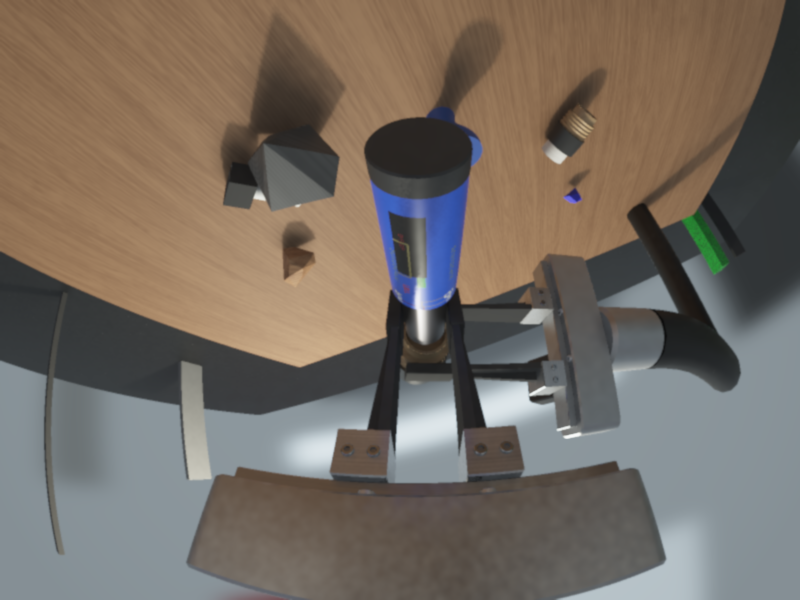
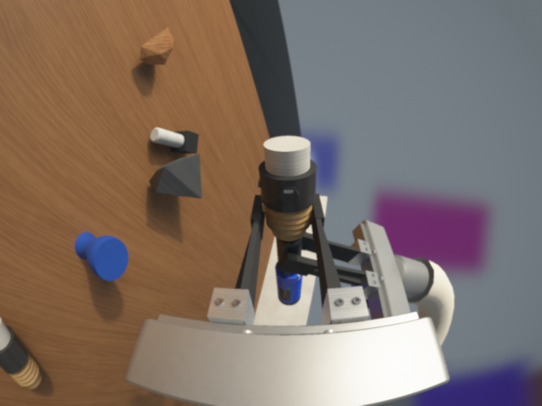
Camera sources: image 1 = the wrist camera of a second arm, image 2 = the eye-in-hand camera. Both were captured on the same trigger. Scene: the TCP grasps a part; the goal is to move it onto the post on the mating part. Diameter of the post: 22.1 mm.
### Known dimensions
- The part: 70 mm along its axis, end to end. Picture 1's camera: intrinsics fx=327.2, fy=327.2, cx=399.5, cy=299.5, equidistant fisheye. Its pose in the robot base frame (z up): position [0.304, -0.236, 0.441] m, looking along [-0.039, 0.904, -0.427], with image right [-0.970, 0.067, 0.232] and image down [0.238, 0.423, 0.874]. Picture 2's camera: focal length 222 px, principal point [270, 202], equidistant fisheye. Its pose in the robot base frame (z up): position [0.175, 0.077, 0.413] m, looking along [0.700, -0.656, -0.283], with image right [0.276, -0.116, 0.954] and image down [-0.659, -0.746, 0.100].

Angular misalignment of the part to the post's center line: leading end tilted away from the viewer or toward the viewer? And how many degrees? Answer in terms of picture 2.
7 deg toward
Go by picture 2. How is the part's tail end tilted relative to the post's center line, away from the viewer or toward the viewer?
Away
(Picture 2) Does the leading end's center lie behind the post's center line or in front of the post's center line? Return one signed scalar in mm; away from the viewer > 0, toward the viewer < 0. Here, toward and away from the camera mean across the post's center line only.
-0.4
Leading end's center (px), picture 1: [425, 332]
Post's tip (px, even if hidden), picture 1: [425, 327]
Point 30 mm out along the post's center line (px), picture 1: [425, 345]
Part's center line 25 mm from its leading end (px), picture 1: [421, 346]
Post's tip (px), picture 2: [289, 234]
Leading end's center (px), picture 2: [289, 229]
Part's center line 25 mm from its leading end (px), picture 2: [288, 203]
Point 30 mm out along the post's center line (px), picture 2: [288, 208]
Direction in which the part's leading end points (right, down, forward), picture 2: [0.06, 0.82, 0.57]
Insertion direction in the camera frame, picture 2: [0.07, 0.74, 0.67]
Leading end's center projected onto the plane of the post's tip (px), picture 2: [289, 235]
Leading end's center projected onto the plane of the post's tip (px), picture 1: [425, 327]
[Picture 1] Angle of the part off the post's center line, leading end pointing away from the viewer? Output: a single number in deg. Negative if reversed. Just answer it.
0
